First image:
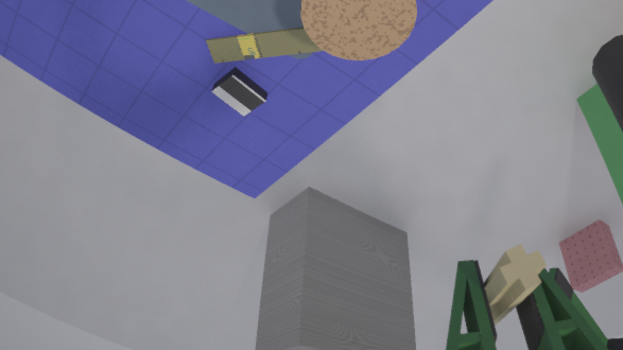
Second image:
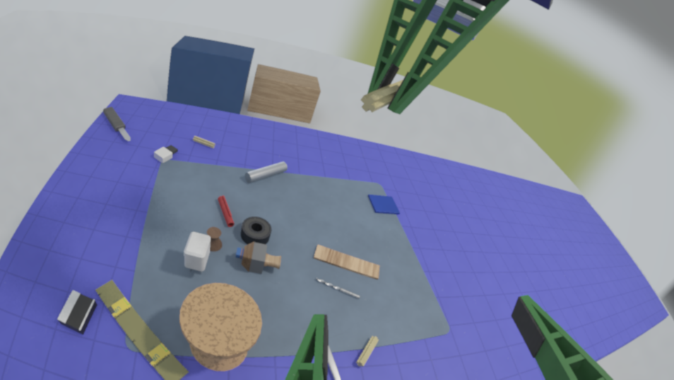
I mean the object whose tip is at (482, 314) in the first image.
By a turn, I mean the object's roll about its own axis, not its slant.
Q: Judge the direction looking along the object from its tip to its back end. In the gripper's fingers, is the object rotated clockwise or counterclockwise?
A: clockwise

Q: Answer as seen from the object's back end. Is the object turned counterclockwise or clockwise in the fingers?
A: counterclockwise

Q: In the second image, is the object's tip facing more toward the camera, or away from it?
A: toward
